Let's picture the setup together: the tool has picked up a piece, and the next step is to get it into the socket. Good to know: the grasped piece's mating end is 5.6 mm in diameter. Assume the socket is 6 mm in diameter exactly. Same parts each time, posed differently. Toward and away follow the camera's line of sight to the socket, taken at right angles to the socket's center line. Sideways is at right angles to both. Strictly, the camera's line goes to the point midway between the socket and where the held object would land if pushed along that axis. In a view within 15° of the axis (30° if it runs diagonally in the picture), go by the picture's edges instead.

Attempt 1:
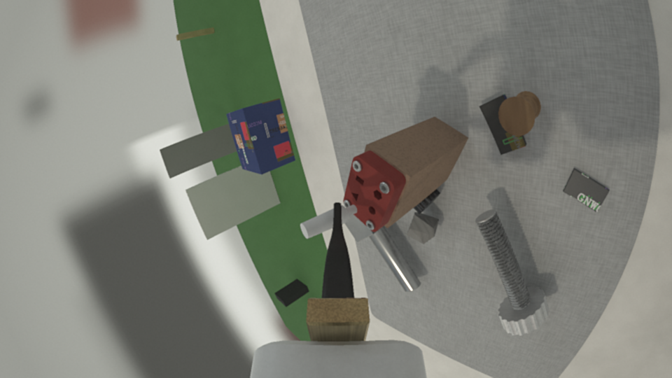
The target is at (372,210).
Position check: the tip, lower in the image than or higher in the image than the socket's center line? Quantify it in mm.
higher, 7.0 mm
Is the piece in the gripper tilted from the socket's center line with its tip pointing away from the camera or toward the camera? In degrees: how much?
toward, 6.5°
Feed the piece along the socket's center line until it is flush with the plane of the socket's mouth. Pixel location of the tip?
(360,204)
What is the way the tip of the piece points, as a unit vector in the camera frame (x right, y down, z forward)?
[0.84, -0.33, 0.44]

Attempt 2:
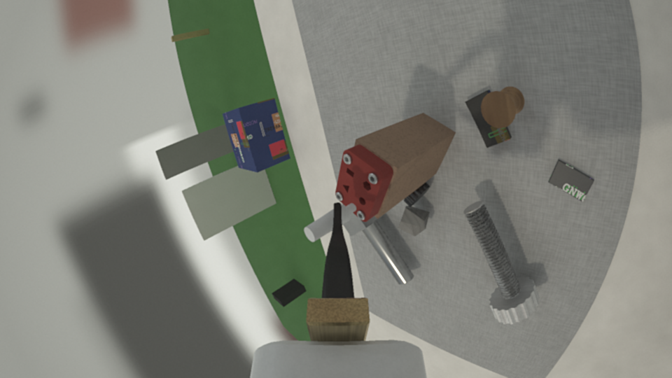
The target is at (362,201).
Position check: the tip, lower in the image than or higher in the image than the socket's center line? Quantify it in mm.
0.0 mm
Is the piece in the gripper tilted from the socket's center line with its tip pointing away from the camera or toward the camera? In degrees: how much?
0.0°
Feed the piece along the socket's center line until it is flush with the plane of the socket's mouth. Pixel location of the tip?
(362,201)
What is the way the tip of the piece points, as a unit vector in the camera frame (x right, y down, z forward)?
[0.72, -0.40, 0.56]

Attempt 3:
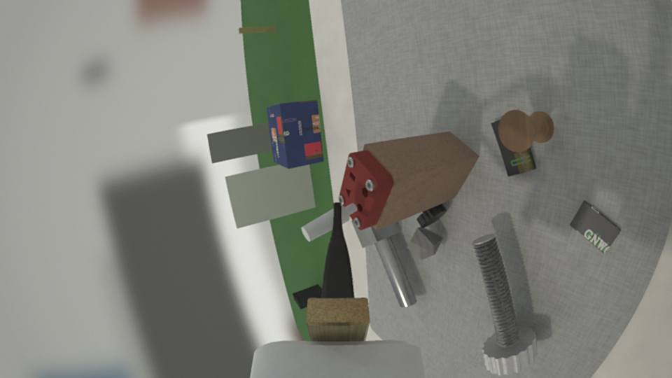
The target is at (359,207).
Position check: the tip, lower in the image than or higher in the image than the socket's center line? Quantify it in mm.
higher, 1.6 mm
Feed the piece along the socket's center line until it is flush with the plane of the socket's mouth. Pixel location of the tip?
(359,205)
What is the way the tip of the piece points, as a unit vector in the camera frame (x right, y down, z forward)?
[0.81, -0.42, 0.41]

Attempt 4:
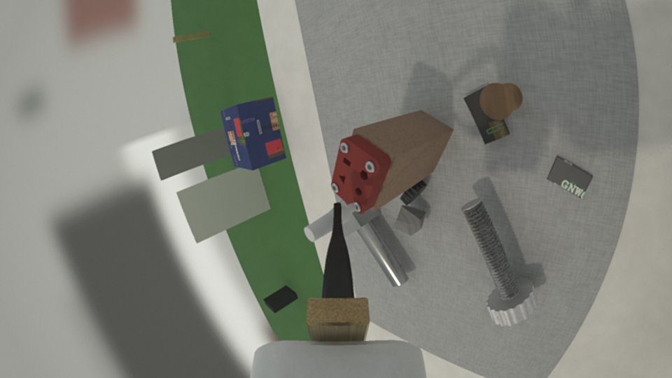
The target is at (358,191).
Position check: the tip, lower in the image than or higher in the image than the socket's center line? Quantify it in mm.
lower, 6.8 mm
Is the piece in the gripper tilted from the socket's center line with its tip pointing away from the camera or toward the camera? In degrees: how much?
toward, 2.1°
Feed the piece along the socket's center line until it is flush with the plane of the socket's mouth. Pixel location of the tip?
(360,202)
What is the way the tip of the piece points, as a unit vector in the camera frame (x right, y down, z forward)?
[0.72, -0.40, 0.56]
